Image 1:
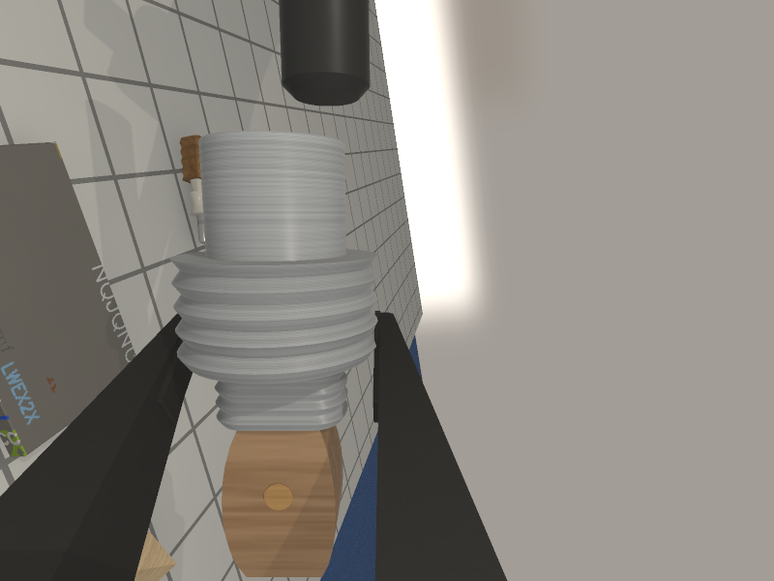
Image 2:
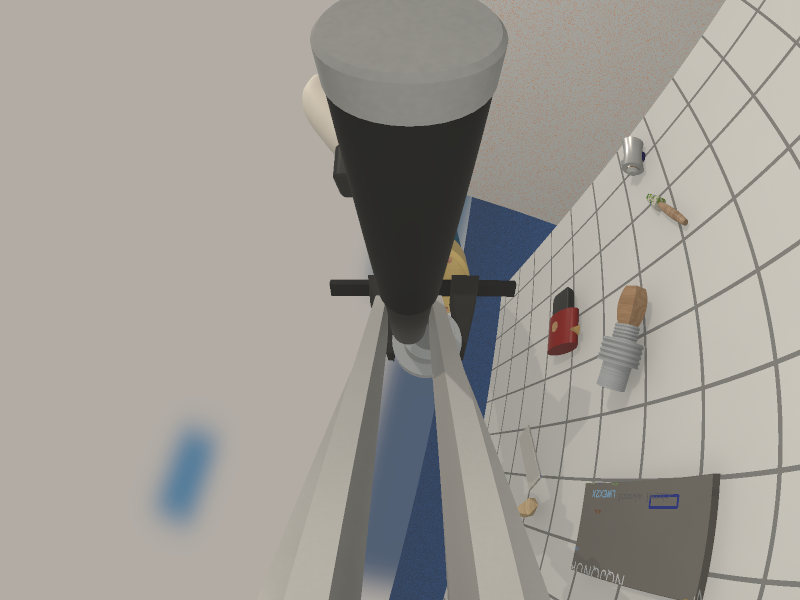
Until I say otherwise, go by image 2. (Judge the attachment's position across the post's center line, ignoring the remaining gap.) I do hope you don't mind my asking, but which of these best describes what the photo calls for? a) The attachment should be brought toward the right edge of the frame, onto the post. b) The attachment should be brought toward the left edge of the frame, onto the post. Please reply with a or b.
b

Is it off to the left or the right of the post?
right

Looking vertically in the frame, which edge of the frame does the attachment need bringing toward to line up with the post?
The top edge

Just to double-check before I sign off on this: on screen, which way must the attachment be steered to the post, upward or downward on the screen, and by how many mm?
Upward, 1 mm

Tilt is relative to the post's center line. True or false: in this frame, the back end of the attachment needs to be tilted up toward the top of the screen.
True

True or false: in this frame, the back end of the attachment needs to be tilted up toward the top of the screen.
True

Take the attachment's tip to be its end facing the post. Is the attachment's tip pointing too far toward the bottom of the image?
No
